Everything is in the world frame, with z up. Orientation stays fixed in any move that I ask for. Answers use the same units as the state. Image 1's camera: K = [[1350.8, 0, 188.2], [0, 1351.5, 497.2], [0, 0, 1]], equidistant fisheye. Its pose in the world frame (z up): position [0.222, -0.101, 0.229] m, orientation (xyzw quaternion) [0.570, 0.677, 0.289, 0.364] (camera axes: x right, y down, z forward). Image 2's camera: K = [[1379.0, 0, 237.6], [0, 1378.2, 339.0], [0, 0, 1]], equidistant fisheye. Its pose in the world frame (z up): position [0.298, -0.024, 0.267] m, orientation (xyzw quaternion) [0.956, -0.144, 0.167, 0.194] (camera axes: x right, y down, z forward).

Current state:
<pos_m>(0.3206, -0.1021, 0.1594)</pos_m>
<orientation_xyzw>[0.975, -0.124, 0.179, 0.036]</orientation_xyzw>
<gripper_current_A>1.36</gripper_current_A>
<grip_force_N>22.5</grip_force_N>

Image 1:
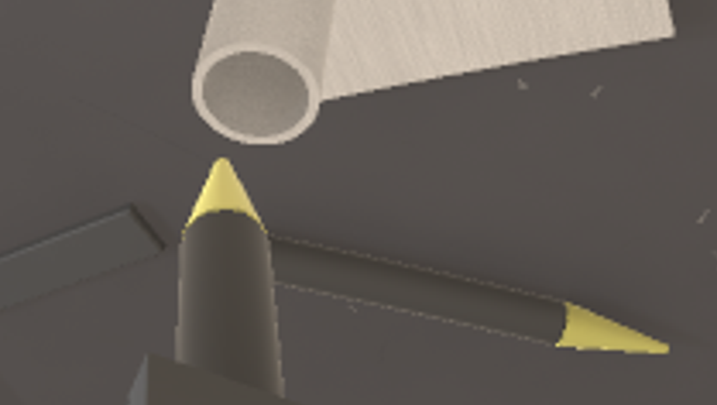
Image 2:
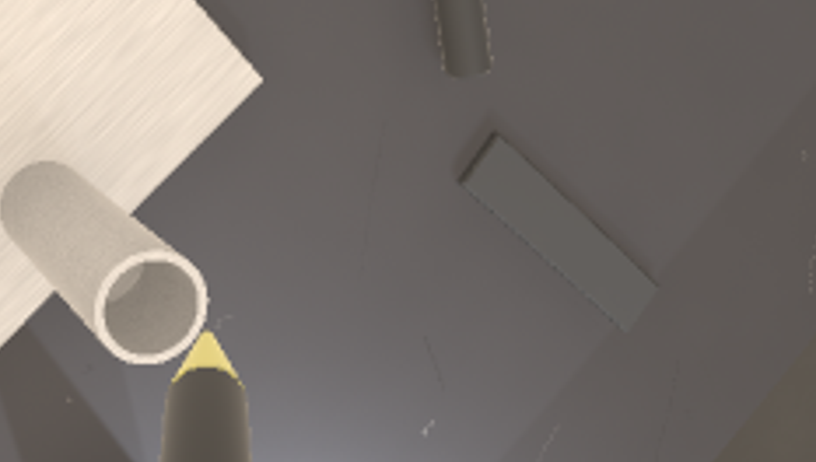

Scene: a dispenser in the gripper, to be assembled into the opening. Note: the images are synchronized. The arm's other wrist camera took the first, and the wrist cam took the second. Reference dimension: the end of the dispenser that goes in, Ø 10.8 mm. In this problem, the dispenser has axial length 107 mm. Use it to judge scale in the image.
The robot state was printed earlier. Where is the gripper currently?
(0.3206, -0.1021, 0.1594)
